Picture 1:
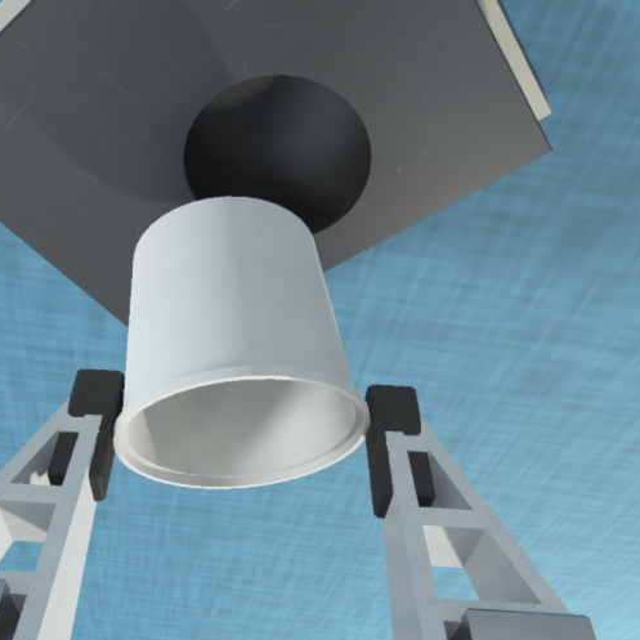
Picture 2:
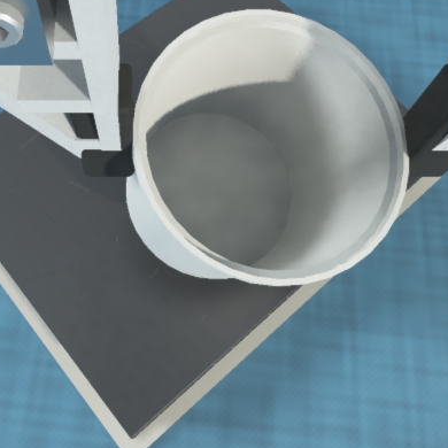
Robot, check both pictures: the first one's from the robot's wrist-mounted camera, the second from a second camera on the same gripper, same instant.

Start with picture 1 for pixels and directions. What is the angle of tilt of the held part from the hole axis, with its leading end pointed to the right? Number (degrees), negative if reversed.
-8

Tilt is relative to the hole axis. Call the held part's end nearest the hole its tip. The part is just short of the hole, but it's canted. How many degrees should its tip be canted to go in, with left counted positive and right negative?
-8°

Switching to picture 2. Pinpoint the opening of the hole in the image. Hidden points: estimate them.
(240, 169)

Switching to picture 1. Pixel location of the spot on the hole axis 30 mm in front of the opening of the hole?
(275, 243)

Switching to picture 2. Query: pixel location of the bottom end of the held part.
(211, 191)

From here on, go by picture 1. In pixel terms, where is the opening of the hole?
(276, 166)

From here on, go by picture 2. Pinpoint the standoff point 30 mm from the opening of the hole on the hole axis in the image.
(258, 118)

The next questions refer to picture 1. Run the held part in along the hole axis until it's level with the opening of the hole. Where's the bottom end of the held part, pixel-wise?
(229, 215)

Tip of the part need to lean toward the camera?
No

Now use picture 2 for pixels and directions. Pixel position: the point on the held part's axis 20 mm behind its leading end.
(234, 172)

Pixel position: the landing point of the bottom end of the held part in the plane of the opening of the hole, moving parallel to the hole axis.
(204, 217)

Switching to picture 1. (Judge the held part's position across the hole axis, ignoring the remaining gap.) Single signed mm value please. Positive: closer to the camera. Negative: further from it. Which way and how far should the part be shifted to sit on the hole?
14.7

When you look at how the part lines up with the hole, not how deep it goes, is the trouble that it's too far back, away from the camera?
Yes

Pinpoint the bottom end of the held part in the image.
(225, 262)

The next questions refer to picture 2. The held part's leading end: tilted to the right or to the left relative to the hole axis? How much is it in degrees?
11 degrees left

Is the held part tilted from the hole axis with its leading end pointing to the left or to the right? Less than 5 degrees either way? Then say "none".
Left

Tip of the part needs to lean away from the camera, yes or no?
No

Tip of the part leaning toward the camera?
No
